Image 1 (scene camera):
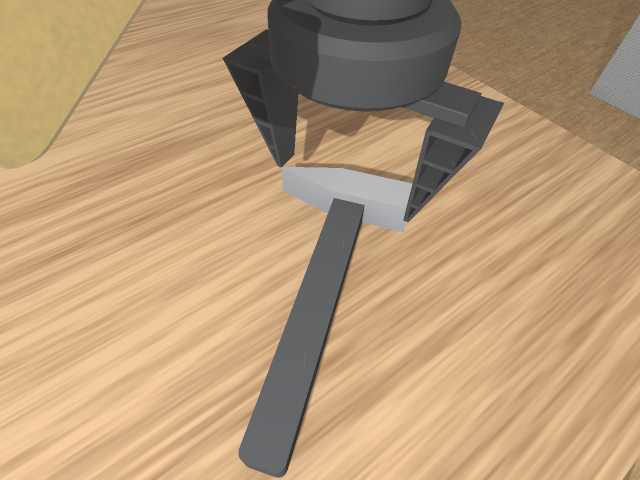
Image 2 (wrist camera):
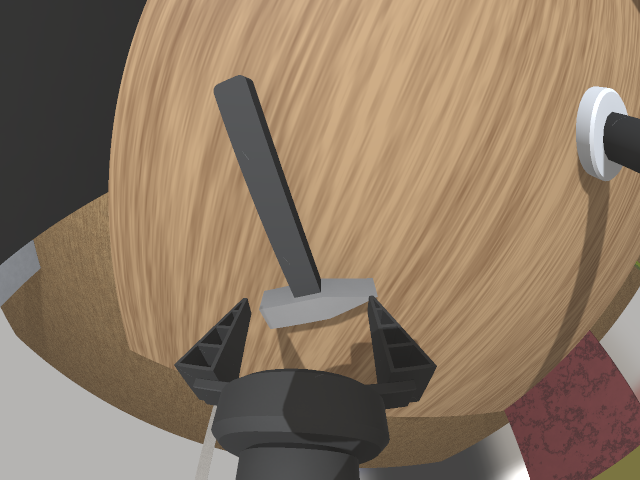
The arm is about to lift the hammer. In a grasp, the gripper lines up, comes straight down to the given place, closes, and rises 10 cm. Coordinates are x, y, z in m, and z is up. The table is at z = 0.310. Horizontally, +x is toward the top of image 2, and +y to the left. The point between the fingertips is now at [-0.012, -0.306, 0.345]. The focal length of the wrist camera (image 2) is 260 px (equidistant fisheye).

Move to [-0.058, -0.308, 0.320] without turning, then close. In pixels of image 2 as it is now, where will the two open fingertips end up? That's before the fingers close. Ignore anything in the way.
[265, 325] and [359, 323]

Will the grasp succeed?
No

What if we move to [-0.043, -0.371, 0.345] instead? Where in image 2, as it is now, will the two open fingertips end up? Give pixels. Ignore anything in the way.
[342, 337] and [442, 328]

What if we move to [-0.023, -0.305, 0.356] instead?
[247, 328] and [366, 327]

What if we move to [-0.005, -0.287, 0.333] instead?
[226, 286] and [339, 284]

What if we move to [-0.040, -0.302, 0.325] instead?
[255, 314] and [354, 313]

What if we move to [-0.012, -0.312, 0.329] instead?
[262, 291] and [372, 288]

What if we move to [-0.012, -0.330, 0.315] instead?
[288, 280] and [392, 276]

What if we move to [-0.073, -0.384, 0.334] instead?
[354, 349] and [440, 340]

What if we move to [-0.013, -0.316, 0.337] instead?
[266, 299] and [380, 296]
